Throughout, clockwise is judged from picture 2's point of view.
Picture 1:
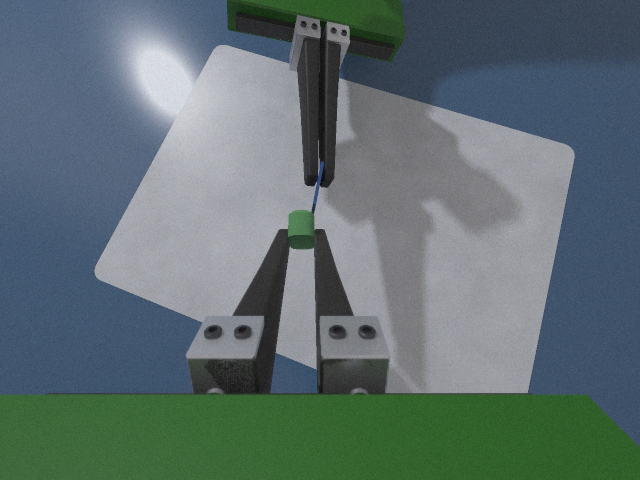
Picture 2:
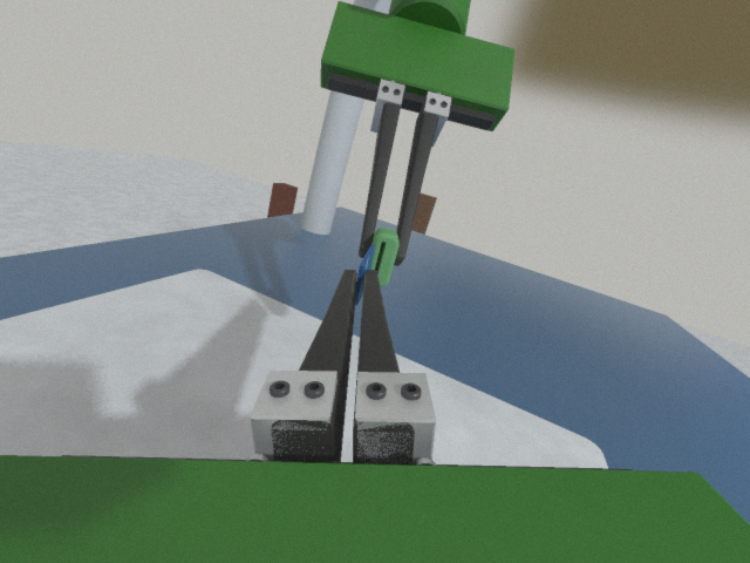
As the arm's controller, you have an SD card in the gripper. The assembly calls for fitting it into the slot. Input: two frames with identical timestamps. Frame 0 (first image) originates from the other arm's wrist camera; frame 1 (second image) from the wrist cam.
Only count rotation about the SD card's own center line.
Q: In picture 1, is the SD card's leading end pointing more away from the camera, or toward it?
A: Toward
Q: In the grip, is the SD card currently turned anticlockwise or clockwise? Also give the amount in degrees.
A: Clockwise, 8 degrees
